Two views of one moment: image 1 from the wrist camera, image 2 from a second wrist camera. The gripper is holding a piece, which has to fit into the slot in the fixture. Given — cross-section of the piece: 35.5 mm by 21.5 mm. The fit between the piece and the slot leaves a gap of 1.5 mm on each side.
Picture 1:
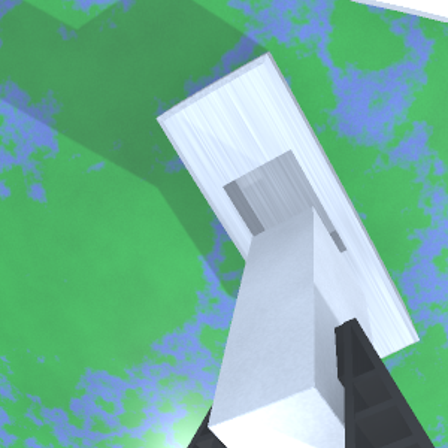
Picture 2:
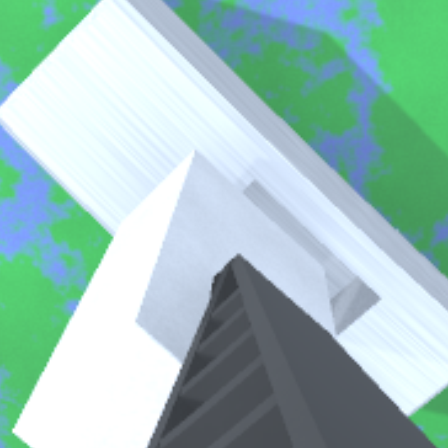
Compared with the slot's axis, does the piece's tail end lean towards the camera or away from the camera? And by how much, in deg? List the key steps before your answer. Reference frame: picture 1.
Tip at x=310, y=267
50 mm back along its center line: x=309, y=367
If it were straight, that would be at x=321, y=360
The difference has a component of 5.9 px away from the camera
At about 3.41 px/mm, that's 5.9 / 3.41 = 1.7 mm
Its tail end leans asin(1.7 / 50) = 2° that way, so its tip points towards the camera
Answer: Away, 2°
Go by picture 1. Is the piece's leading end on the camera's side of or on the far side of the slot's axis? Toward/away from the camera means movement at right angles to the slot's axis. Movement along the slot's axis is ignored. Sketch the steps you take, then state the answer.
Picture 1: tip at x=310, y=267, slot at x=286, y=218
Picture 2: tip at x=223, y=245, slot at x=278, y=277
Let g be the gap along the axis, d the offset away from picture 1's camera, and s the offset to the right in picture 1
s ≈ 6.4 mm
In picture 1 it looks 15.4 mm out along the axis: 0.35 g + 0.94 d - 0.05 s = 15.4
In picture 2 it looks -5.9 mm out along the axis: 0.42 g - 0.83 d + 0.36 s = -5.9
Solving: g = 7.8 mm, d = 13.8 mm
Answer: Far side
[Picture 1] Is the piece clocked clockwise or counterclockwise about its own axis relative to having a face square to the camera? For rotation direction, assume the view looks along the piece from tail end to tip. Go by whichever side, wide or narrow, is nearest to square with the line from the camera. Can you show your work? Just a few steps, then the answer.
Across its tip, its midline runs from x=280, y=281 to x=340, y=252
Square to the camera, that would run from x=276, y=266 to x=344, y=267
So it's rolled about 29° counterclockwise
Answer: Counterclockwise
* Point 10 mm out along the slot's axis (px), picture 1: x=286, y=230
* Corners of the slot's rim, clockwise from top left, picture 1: x=222, y=186, x=291, y=149, x=347, y=249, x=282, y=282
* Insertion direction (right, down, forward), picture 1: [-0.05, -0.38, 0.92]
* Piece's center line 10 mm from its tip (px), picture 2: x=220, y=262
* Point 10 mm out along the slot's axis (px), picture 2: x=276, y=298
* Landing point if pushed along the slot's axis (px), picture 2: x=226, y=230
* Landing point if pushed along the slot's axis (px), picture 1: x=308, y=256
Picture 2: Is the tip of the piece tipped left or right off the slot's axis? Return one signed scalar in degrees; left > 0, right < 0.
2
